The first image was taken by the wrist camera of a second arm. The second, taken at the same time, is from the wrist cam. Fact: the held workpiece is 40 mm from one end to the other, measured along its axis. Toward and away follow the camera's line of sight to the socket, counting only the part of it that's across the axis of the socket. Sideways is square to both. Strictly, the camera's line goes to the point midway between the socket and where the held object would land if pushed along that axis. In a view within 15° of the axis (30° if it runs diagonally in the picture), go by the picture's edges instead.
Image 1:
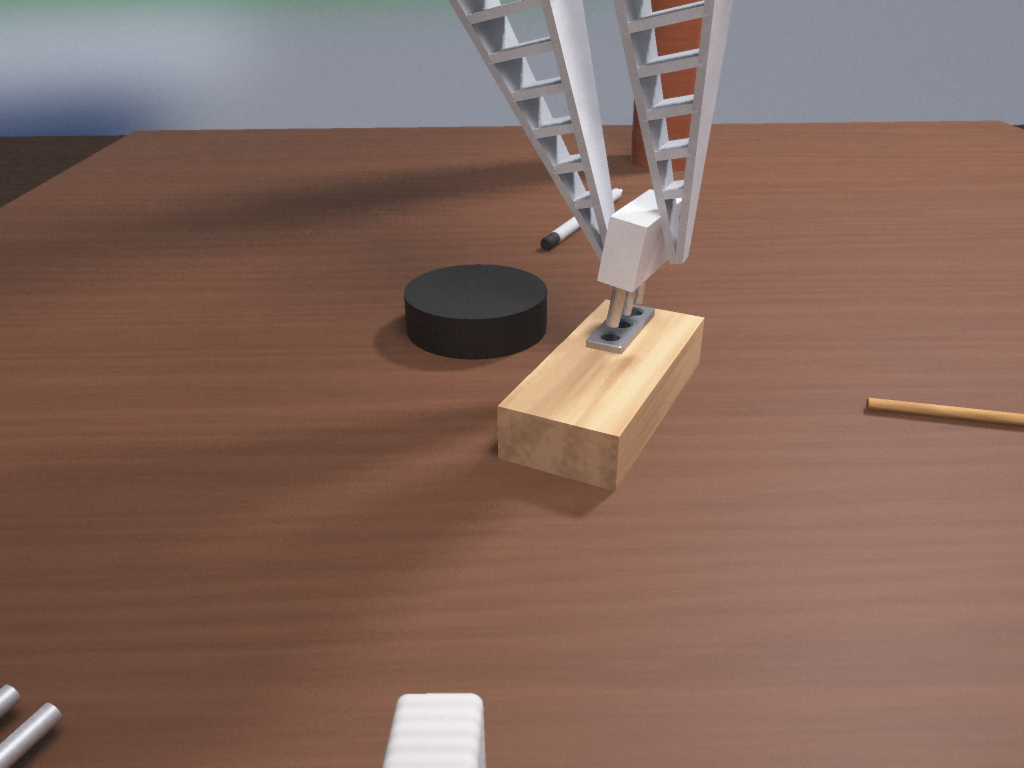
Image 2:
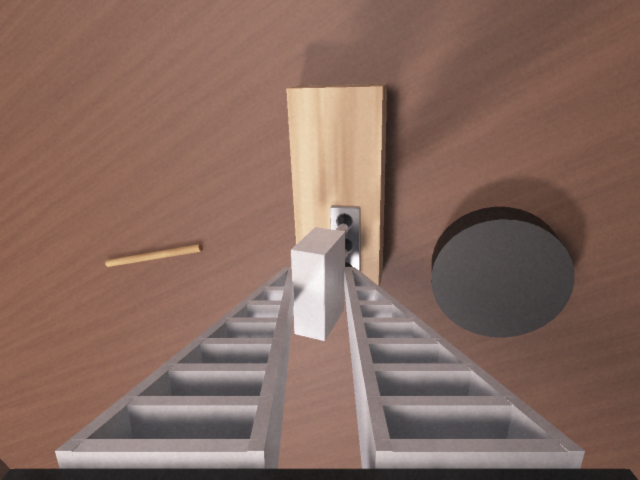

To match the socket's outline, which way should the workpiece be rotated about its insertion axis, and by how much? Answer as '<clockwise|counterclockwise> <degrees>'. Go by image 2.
counterclockwise 2

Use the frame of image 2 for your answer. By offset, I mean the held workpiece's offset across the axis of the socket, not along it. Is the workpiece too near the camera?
No

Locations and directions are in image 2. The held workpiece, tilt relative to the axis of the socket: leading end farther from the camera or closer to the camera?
closer

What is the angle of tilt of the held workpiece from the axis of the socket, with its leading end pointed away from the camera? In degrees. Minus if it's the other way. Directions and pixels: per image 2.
-4

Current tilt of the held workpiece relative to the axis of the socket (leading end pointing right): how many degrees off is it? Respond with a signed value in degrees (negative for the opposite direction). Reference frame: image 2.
+7

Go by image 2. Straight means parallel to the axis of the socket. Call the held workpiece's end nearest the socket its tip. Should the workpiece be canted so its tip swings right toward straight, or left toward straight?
Left
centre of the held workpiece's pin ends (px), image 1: (624, 312)
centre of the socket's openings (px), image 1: (621, 323)
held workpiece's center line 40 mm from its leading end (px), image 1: (648, 208)
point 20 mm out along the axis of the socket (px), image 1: (625, 271)
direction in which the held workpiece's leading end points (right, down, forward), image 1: [-0.13, 0.84, 0.52]
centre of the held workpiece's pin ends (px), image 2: (343, 253)
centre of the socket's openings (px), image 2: (345, 246)
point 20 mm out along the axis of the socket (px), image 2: (336, 265)
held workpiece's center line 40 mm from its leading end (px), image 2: (308, 296)
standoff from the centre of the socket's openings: 3.6 mm
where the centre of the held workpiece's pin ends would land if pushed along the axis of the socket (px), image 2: (344, 249)
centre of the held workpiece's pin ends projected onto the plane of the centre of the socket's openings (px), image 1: (624, 321)
